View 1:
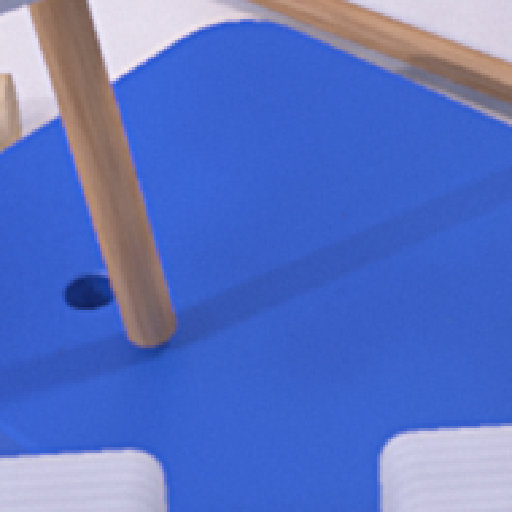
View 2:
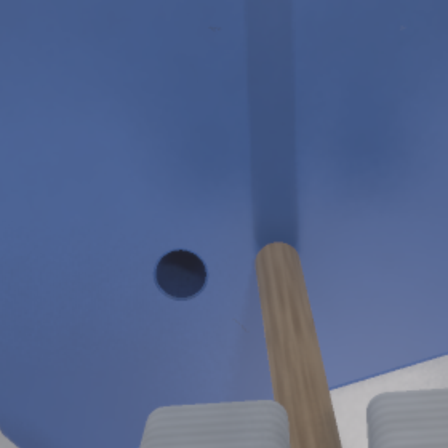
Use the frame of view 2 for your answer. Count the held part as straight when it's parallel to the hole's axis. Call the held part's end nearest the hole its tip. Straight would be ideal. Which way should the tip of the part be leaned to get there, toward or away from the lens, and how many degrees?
Away from the lens, 5.7°
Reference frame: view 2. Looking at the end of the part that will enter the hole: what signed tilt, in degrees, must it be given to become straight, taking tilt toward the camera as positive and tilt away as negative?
-5.7°
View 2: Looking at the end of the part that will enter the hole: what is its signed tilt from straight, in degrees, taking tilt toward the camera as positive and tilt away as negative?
5.7°
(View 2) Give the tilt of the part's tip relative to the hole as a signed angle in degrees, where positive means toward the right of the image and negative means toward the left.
-5.8°
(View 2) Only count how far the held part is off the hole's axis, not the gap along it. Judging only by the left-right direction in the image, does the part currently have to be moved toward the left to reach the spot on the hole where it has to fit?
Yes
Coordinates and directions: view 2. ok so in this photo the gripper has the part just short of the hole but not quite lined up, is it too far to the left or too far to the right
too far to the right
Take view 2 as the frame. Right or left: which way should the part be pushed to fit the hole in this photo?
It should be pushed to the left.
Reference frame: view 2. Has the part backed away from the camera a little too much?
No
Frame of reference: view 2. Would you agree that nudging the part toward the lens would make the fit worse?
Yes
